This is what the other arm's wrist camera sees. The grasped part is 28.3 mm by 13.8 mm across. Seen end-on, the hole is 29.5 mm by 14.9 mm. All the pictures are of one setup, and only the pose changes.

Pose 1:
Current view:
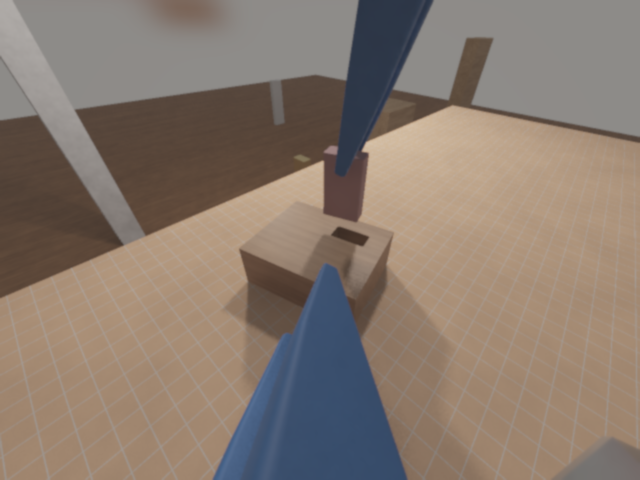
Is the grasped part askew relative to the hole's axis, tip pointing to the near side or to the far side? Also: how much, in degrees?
0°
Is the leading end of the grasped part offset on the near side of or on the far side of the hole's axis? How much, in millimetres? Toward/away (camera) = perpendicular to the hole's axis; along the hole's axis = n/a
Far side, 4 mm
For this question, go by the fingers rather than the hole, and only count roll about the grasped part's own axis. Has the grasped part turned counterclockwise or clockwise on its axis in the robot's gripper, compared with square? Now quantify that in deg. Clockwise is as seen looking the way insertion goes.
0°
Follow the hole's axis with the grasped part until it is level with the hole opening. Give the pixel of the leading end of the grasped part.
(341, 232)

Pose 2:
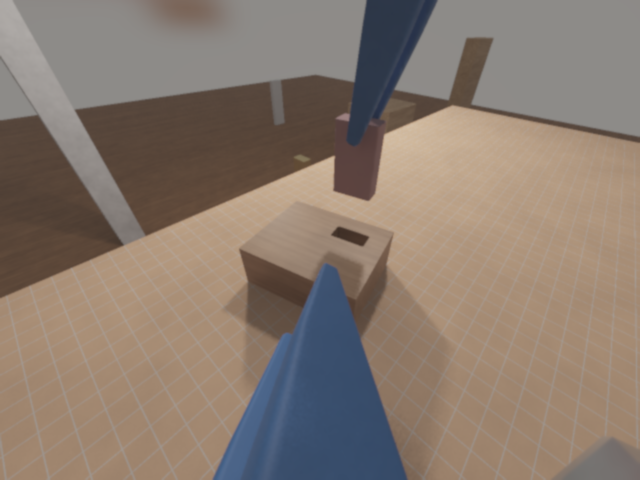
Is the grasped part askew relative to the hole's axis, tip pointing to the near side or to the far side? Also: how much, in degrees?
0°
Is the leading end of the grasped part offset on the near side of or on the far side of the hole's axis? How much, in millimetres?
0 mm
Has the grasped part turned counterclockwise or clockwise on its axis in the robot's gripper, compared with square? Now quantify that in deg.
0°
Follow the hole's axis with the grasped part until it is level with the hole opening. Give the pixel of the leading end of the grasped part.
(350, 235)

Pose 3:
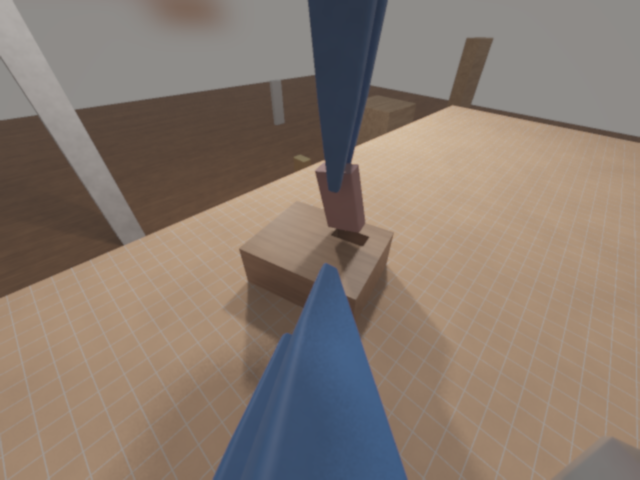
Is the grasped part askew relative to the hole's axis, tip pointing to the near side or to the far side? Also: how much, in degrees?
Far side, 1°
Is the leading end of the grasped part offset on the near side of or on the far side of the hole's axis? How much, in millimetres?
Far side, 1 mm
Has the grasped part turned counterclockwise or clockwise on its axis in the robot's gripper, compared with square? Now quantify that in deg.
Clockwise, 9°
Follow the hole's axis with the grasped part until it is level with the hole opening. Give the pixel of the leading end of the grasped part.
(345, 234)

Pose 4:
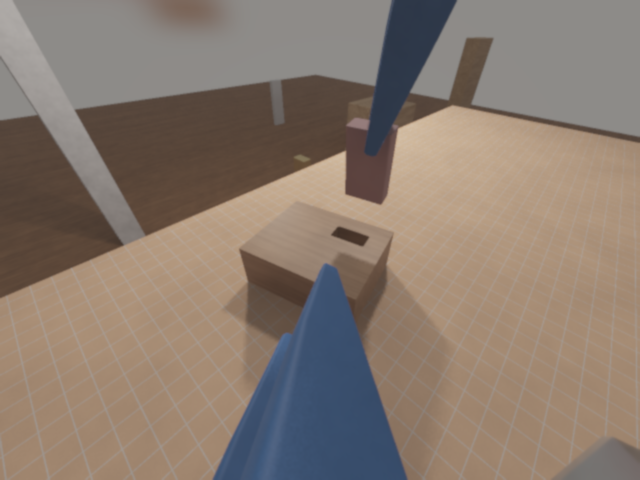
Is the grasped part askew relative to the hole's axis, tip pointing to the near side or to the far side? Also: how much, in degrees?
Far side, 6°
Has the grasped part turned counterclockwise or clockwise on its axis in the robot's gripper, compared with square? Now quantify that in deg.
Clockwise, 19°
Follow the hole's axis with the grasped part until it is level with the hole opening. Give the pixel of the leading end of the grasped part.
(360, 237)

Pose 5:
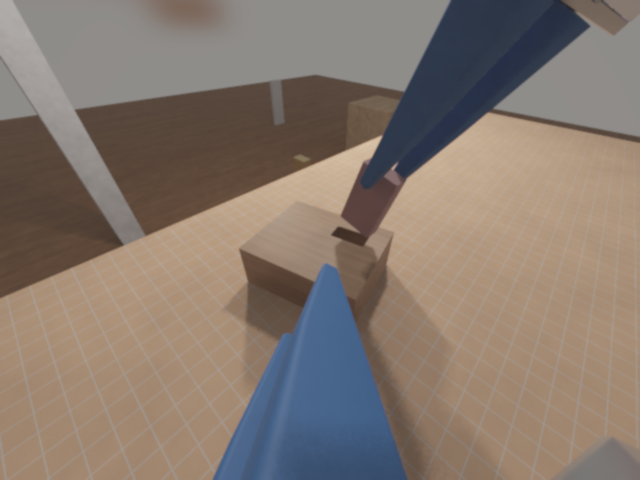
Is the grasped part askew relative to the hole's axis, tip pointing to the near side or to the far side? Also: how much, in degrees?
Far side, 5°
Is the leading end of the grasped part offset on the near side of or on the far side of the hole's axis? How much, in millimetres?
Near side, 2 mm
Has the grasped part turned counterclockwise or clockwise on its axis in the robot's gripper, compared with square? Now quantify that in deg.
Counterclockwise, 21°
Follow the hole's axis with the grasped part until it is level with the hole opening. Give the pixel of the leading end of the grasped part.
(356, 238)

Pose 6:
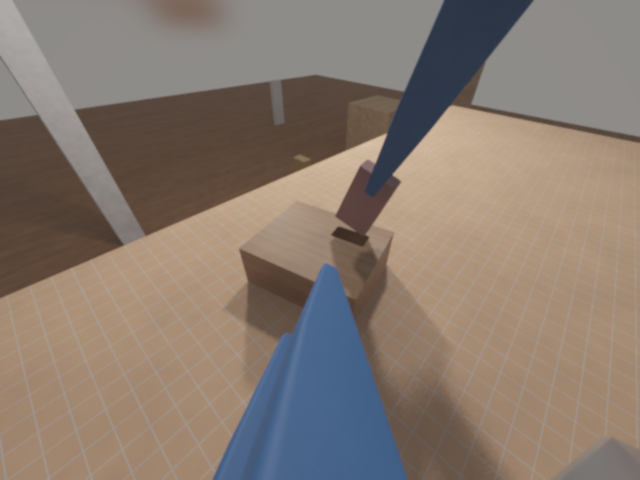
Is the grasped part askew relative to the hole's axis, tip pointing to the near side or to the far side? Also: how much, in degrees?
Far side, 7°
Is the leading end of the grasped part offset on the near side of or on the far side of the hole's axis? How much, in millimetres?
Far side, 3 mm
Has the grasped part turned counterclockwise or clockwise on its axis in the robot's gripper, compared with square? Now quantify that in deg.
Clockwise, 7°
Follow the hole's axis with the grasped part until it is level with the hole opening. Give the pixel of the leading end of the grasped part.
(351, 233)

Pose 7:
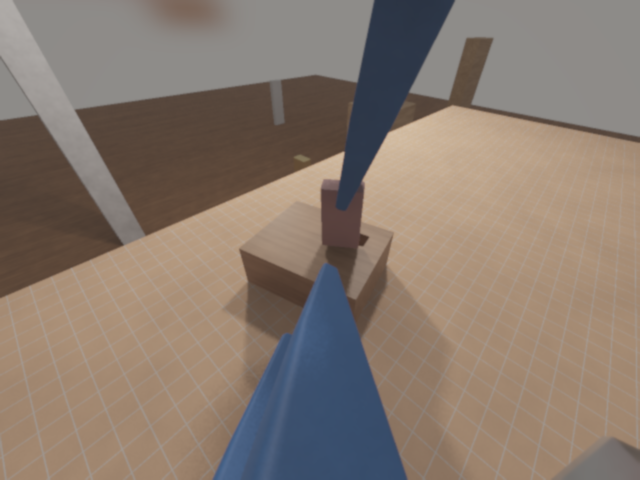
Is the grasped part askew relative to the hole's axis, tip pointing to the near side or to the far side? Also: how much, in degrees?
Far side, 2°
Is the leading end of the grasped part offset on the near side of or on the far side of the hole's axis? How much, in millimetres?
Near side, 12 mm
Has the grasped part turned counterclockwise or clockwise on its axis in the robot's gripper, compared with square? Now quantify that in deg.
Counterclockwise, 1°
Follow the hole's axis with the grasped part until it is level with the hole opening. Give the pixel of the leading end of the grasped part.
(340, 244)

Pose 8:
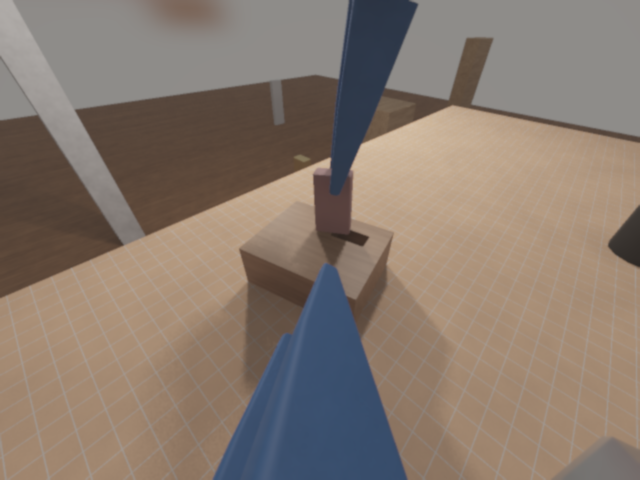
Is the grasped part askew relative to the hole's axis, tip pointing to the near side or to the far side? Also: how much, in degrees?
Near side, 4°
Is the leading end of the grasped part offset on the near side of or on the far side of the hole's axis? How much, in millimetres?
Far side, 7 mm
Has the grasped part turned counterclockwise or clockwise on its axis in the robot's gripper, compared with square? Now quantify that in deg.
Clockwise, 13°
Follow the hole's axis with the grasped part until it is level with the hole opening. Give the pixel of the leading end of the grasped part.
(333, 229)
